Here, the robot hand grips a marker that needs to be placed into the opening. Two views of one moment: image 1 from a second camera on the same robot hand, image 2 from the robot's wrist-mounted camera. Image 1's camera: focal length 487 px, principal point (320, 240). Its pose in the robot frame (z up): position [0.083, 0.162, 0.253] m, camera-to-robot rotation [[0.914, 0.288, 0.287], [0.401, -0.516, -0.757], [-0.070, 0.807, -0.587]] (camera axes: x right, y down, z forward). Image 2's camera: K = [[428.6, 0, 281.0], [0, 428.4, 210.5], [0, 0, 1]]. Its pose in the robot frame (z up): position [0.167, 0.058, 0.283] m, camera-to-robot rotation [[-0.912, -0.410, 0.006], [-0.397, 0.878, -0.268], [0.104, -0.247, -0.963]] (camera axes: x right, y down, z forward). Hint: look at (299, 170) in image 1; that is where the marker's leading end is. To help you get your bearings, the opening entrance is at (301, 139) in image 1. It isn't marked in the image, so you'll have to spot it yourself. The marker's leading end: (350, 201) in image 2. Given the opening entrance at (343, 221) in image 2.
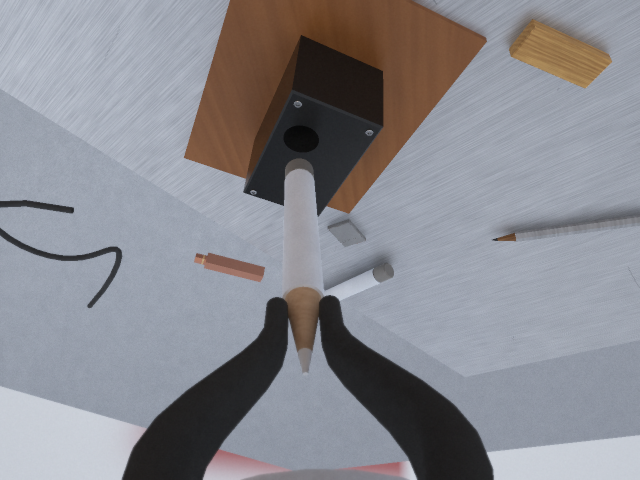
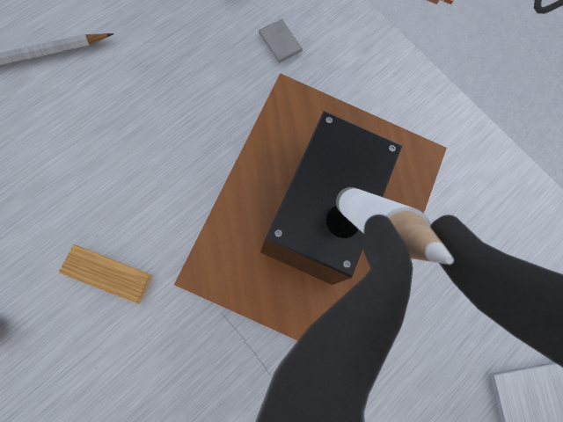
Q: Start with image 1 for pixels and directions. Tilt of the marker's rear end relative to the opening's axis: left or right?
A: Right
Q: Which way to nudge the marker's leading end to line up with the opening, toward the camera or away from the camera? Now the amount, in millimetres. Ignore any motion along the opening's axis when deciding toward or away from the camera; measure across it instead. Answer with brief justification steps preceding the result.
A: Image 1: leading end at (299, 170), opening at (301, 139)
Image 2: leading end at (350, 201), opening at (343, 221)
Let g be the gap along the axis, d the offset away from image 1's camera, and s the offset to the right in image 1
s ≈ 1.2 mm
In image 1 it looks 16.5 mm out along the axis: 0.68 g + 0.73 d = 16.5
In image 2 it looks -5.0 mm across the axis (down is positive): -0.65 d - 0.76 s = -5.0
Solving: g = 17.5 mm, d = 6.3 mm
So: 6.3 mm toward
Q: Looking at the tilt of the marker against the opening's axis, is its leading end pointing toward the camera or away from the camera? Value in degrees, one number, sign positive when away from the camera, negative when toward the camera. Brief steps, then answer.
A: If it were straight, the marker would be seen about 46° from end-on
It's seen about 25° from end-on
Its rear end leans 46 - 25 = 21° toward the camera, so its leading end points away from the camera
So: +21
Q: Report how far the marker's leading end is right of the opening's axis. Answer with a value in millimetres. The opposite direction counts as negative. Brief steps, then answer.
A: Leading end at (299, 170), opening at (301, 139)
Gap along the axis ≈ 17.3 mm
Pushed straight in, it lands at (302, 148)
Its miss has a component of 2.1 px right
Scale that way ≈ 1.82 px/mm
Offset = 2.1 / 1.82 = 1.2 mm
So: +1.2
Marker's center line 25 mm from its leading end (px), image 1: (299, 192)
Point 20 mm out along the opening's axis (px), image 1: (297, 165)
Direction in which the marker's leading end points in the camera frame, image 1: [-0.05, -0.55, 0.83]
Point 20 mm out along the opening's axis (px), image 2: (352, 212)
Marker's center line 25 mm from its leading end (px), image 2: (357, 206)
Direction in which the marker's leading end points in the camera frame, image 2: [0.02, -0.11, 0.99]
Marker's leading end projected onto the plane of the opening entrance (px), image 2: (342, 209)
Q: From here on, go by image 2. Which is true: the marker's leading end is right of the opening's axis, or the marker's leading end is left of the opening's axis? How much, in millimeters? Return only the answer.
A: 0.3 mm left
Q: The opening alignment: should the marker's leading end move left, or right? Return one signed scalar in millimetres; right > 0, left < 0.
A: +0.3
